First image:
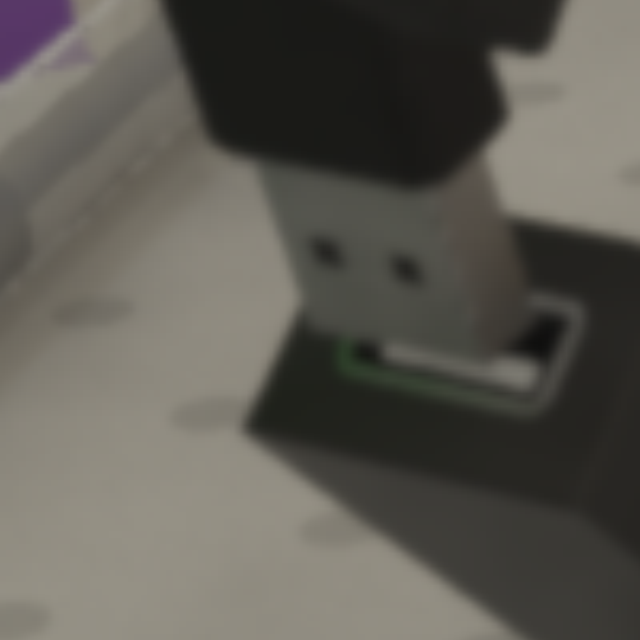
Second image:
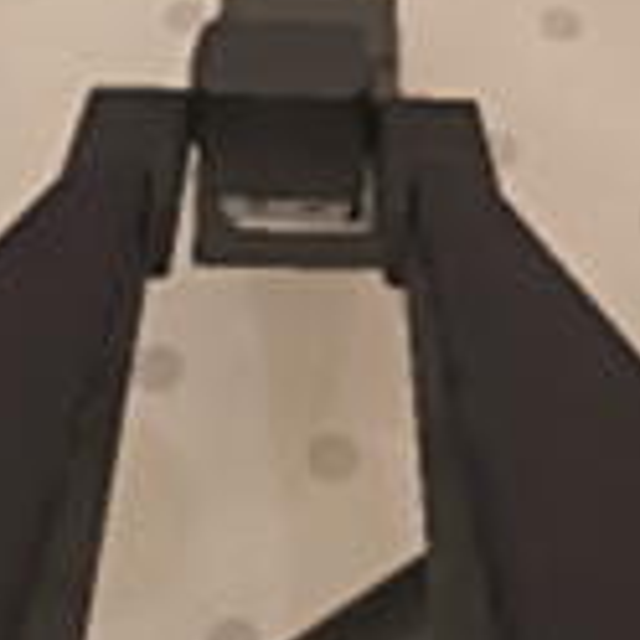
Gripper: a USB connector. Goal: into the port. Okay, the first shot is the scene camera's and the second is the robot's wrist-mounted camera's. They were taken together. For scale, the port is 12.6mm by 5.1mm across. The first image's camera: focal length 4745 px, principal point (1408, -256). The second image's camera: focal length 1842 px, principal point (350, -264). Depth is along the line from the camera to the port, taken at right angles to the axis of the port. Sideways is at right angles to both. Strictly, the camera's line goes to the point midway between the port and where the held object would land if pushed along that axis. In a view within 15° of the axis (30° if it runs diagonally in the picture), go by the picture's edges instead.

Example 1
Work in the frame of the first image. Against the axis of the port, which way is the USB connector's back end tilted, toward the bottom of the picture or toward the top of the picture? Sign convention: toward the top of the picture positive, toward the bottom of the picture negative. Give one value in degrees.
26
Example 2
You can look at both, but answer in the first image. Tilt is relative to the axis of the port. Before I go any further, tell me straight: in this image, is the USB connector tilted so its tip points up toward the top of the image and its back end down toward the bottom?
No
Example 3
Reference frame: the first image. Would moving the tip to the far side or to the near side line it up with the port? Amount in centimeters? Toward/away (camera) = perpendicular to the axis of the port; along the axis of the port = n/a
Near side, 0.14 cm
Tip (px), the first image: (423, 325)
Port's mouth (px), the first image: (459, 338)
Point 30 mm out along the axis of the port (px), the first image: (135, 73)
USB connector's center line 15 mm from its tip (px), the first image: (345, 85)
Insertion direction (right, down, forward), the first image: [0.35, 0.51, 0.79]
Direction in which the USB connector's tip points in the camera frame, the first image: [0.16, 0.86, 0.49]
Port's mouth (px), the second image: (302, 198)
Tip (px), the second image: (287, 201)
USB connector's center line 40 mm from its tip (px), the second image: (281, 60)
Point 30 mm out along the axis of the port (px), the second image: (300, 275)
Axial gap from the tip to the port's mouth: 0.12 cm
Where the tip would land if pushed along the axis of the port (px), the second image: (287, 198)
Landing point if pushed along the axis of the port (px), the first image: (435, 334)
